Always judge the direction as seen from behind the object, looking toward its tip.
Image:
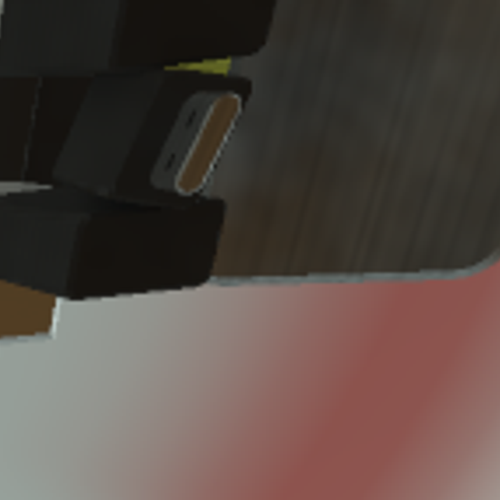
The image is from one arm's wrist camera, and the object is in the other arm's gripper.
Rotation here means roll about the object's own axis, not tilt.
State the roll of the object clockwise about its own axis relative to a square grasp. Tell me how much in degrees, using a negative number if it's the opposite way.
-15
